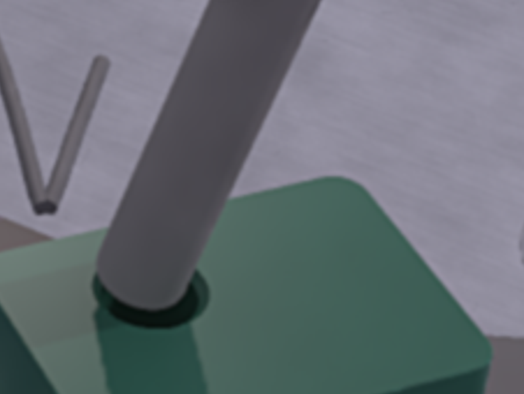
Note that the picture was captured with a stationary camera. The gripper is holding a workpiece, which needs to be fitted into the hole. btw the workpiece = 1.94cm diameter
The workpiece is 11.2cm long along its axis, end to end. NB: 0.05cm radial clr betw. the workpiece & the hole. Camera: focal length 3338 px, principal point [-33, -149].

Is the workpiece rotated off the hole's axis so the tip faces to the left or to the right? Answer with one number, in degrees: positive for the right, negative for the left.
-12
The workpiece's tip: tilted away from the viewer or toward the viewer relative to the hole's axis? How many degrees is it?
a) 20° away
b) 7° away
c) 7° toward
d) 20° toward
b
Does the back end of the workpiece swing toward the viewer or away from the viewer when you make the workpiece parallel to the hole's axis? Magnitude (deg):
away, 7°
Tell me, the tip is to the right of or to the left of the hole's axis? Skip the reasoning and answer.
left
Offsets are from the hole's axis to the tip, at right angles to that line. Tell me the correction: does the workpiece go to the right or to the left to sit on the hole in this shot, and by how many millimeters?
To the right, 2.5 millimeters
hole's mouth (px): [150, 289]
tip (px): [141, 271]
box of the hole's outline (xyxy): [101, 257, 200, 322]
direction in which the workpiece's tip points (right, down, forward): [-0.26, 0.72, 0.65]
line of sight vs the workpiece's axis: 44°
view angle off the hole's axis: 50°
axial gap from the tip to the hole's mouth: 4.6 mm
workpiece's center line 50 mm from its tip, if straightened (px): [164, 77]
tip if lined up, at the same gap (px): [153, 272]
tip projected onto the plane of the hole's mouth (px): [138, 288]
